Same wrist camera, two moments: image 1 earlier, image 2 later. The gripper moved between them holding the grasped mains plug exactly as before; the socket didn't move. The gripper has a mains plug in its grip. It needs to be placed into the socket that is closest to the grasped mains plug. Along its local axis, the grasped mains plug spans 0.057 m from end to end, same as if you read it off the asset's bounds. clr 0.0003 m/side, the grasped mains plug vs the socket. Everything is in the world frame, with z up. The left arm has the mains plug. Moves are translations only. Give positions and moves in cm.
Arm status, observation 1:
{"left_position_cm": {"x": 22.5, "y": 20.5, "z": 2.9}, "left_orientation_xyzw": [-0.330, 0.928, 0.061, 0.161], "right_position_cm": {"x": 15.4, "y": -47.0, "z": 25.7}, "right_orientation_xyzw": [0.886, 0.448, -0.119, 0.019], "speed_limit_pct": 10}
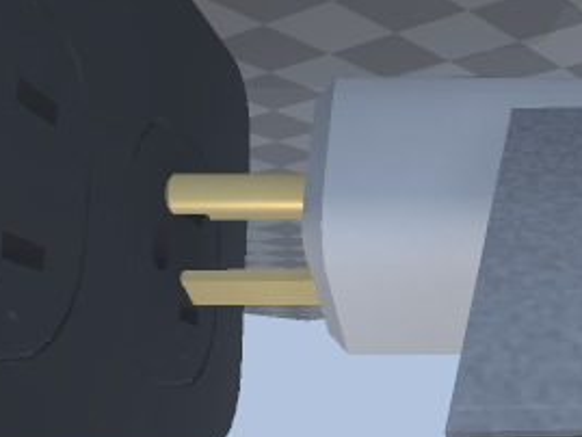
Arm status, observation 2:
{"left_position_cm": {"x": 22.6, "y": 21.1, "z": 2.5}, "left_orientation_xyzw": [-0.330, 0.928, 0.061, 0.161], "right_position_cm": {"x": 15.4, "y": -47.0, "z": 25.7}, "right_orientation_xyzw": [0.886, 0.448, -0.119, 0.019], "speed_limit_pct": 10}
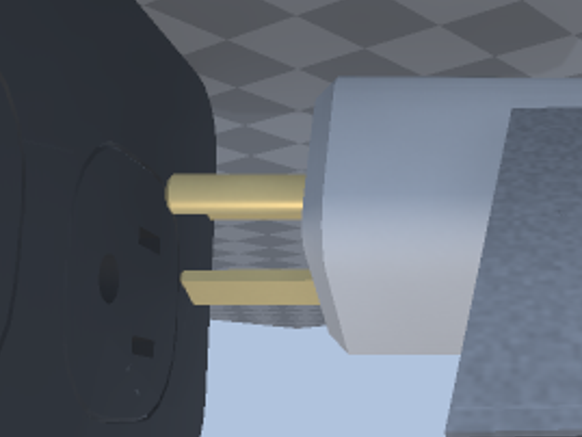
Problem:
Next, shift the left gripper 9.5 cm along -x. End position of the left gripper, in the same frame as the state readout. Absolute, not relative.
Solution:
{"x": 13.1, "y": 21.1, "z": 2.5}
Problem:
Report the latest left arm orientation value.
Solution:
[-0.330, 0.928, 0.061, 0.161]
